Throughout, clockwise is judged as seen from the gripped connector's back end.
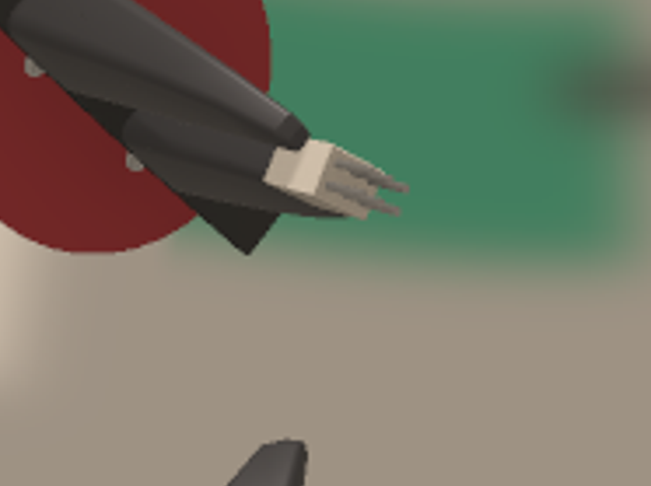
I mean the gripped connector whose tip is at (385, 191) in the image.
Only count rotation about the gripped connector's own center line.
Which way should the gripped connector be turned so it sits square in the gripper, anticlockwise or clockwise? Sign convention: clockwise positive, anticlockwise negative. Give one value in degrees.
-16
